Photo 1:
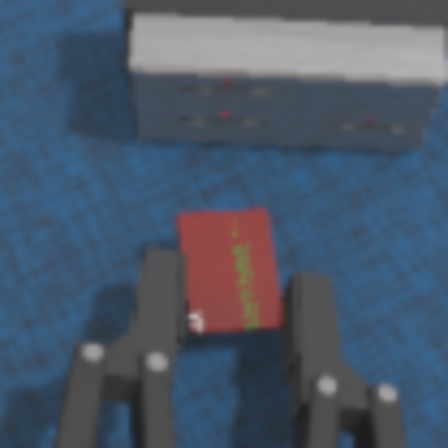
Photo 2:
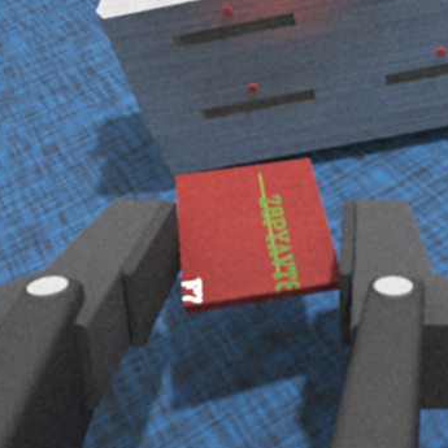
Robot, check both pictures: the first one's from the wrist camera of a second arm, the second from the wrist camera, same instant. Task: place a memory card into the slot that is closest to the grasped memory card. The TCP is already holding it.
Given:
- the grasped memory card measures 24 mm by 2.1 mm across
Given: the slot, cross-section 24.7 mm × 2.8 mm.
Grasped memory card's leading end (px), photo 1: [221, 212]
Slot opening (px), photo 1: [224, 120]
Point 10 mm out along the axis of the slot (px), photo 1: [222, 153]
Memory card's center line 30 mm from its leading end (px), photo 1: [237, 322]
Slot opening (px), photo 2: [258, 105]
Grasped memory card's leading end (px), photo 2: [243, 170]
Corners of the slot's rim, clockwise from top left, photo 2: [200, 110], [313, 88], [316, 99], [204, 121]
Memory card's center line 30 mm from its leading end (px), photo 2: [263, 288]
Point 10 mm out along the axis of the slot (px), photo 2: [255, 132]
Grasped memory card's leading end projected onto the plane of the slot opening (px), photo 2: [252, 85]
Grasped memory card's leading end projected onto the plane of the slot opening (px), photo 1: [225, 112]
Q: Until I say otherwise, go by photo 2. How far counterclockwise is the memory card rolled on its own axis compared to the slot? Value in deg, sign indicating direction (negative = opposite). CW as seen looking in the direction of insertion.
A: -10.5
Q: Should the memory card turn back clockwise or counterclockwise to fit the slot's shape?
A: counterclockwise
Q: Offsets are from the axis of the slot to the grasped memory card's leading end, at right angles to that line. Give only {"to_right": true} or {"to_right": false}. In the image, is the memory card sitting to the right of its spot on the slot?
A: {"to_right": false}
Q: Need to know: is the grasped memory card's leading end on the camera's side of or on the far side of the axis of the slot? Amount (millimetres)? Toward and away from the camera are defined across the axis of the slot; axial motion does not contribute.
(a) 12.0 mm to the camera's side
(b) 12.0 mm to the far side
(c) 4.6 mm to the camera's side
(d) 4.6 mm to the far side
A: c
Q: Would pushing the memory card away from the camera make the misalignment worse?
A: No
